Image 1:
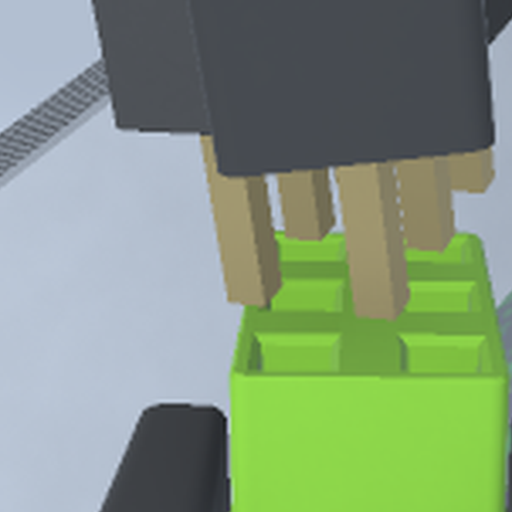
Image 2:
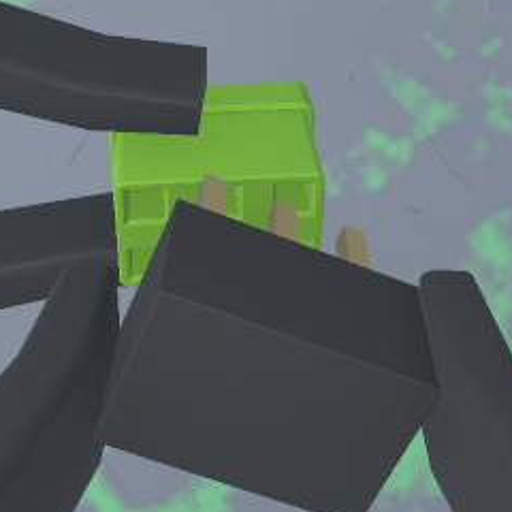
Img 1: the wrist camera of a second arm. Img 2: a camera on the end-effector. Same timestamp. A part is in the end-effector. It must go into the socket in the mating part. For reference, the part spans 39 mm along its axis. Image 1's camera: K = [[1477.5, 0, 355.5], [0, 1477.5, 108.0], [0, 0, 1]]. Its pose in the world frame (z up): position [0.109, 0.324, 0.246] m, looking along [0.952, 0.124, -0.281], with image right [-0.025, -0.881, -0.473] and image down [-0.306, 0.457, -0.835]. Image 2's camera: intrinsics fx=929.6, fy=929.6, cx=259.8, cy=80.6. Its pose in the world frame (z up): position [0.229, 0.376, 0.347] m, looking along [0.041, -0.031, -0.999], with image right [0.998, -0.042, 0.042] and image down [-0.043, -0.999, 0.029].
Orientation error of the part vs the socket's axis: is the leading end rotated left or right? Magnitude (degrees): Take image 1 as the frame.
right, 7°
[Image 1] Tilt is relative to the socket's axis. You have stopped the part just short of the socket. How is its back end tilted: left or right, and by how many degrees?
Left, 7°
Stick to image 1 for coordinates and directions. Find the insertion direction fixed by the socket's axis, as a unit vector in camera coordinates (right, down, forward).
[0.00, 0.97, 0.26]
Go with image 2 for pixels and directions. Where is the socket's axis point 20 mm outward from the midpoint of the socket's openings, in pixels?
(230, 320)
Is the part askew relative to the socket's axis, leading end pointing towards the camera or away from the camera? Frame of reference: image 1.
away
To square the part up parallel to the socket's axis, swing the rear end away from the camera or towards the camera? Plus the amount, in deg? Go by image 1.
away, 7°
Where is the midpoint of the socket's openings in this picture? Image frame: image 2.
(220, 232)
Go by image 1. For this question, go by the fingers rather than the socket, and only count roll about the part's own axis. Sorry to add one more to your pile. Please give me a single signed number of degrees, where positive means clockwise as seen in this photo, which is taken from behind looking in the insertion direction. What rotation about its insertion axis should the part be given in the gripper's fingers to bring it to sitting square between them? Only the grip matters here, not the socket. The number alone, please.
-22
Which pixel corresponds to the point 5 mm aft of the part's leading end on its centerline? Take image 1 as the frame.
(363, 187)
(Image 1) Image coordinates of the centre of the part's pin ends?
(369, 236)
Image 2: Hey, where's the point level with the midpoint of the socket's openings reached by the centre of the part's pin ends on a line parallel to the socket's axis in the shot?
(265, 230)
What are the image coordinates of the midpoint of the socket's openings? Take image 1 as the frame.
(370, 295)
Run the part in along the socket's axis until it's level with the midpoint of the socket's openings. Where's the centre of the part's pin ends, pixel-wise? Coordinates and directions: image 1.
(369, 265)
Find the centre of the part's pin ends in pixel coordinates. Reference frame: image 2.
(267, 241)
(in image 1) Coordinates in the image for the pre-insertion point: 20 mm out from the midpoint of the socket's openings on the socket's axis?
(371, 74)
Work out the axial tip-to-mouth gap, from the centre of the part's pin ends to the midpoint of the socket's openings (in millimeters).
2.9 mm
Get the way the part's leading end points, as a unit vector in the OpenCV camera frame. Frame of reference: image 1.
[0.12, 0.92, 0.37]
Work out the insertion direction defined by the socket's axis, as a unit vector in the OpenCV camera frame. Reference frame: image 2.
[-0.11, -0.50, 0.86]
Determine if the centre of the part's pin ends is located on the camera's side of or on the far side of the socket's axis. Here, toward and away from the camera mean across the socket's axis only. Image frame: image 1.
far side
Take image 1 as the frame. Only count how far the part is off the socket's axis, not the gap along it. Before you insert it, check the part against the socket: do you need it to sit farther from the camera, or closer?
Closer
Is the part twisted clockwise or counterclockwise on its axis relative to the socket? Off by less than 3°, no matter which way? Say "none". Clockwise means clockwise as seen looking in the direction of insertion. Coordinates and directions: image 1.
clockwise
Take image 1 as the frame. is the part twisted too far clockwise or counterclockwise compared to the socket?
clockwise
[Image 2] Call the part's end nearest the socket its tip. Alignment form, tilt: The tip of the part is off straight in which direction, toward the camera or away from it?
The tip is off straight by 8° away from the camera.
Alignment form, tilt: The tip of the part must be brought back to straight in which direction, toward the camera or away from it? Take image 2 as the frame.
The tip must be brought back 8° toward the camera.
